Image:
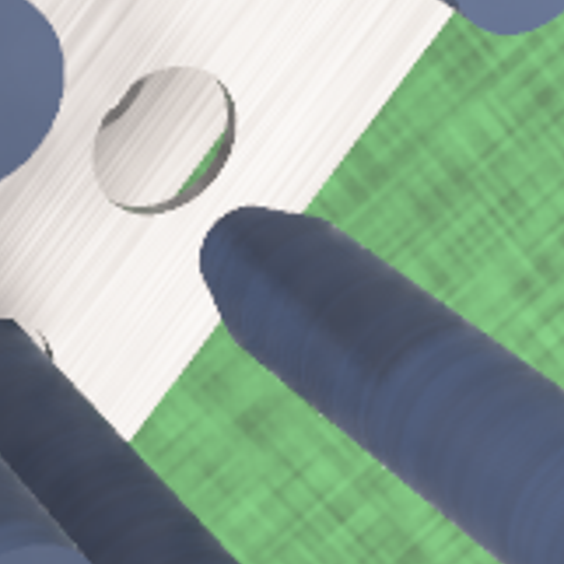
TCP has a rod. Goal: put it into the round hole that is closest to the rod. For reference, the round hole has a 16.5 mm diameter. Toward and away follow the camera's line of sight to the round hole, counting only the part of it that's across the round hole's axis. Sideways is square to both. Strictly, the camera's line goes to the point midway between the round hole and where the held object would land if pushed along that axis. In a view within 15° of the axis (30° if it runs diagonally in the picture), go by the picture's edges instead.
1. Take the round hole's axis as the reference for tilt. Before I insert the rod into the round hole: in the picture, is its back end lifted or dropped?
Lifted

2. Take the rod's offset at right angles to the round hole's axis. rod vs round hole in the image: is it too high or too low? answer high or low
low

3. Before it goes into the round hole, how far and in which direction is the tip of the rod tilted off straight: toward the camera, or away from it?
3° away from the camera

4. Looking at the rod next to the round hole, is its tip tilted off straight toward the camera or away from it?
Its tip is tilted off away from the camera.

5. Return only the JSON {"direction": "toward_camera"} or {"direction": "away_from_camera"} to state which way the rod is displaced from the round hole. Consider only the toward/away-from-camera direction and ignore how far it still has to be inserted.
{"direction": "away_from_camera"}

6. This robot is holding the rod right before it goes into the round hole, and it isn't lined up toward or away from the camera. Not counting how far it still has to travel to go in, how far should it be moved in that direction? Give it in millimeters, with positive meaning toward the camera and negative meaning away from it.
+2 mm
